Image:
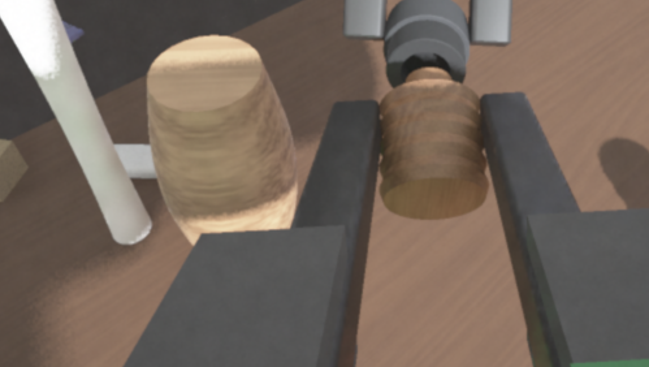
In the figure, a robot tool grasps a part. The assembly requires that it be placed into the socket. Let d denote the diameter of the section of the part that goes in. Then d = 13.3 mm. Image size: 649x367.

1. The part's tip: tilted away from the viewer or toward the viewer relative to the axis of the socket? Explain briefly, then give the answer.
If it were straight, the part would be seen about 38° from end-on
It's seen about 55° from end-on
Its tail end leans 55 - 38 = 17° away from the viewer, so its tip points toward the viewer
Answer: toward
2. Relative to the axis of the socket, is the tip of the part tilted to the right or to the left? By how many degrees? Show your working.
Tip at (428, 80)
30 mm back along its center line: (433, 175)
If it were straight, that would be at (426, 155)
The difference has a component of 7.4 px to the right
At about 3.94 px/mm, that's 7.4 / 3.94 = 1.9 mm
Its tail end leans asin(1.9 / 30) = 4° that way, so its tip points to the left
Answer: 4° left
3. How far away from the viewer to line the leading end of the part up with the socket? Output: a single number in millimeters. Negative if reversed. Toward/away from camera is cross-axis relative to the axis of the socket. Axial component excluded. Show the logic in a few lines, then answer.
Tip at (428, 80), socket at (425, 72)
Gap along the axis ≈ 6.8 mm
Pushed straight in, it lands at (428, 66)
Its miss has a component of 6.2 px toward the viewer
Scale that way ≈ 2.67 px/mm
Offset = 6.2 / 2.67 = 2.3 mm
Answer: +2.3
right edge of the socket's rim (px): (451, 73)
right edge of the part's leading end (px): (450, 79)
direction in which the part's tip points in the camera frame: [-0.05, -0.81, 0.59]
